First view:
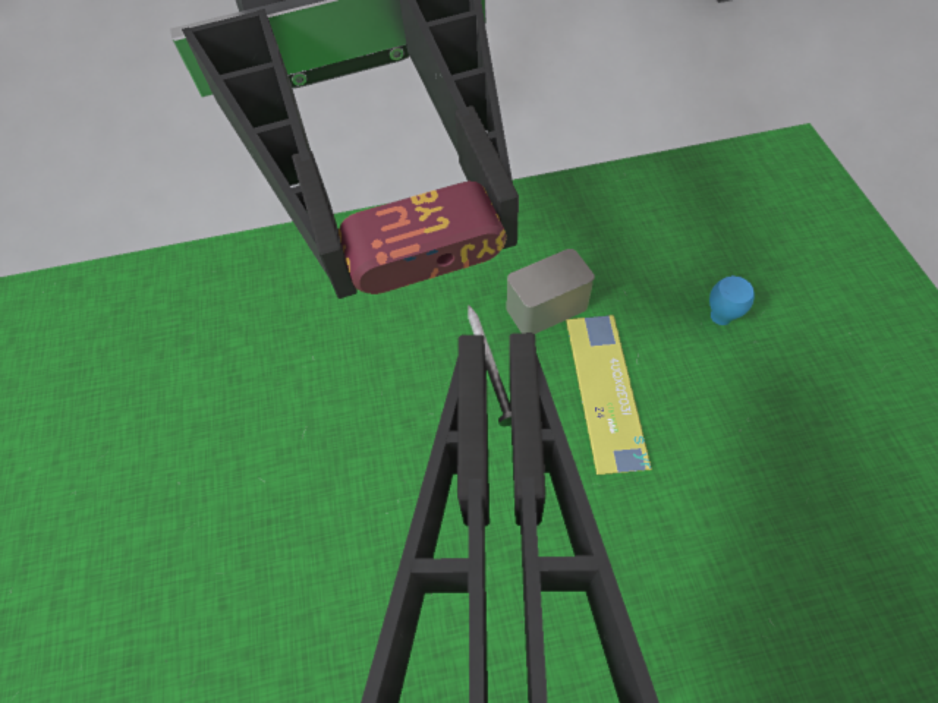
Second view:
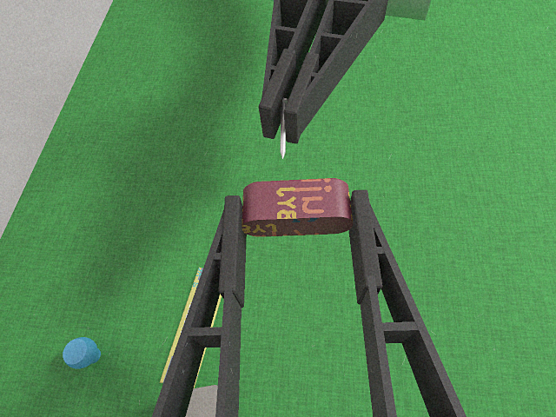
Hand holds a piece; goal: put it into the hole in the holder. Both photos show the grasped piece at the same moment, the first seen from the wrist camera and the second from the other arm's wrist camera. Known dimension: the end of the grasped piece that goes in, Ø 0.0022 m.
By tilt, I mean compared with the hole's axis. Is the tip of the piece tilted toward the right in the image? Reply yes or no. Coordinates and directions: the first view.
yes
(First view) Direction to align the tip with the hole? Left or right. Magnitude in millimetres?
1.1 mm left
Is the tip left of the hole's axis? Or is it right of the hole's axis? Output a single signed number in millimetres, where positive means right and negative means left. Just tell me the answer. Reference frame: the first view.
1.1
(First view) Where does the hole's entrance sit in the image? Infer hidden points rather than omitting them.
x=445, y=260
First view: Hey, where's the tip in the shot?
x=468, y=305
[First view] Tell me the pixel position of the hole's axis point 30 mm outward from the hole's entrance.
x=488, y=365
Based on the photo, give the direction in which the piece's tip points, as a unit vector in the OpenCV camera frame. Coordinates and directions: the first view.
[-0.29, -0.83, 0.48]
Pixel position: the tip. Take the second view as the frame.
x=282, y=158
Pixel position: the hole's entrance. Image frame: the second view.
x=286, y=187
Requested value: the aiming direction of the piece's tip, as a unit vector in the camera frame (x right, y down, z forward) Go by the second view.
[-0.02, 0.87, -0.49]
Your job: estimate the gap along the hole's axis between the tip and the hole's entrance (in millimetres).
13.7
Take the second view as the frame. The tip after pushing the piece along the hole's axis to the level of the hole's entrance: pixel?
x=283, y=188
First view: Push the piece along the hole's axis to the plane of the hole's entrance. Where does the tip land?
x=450, y=260
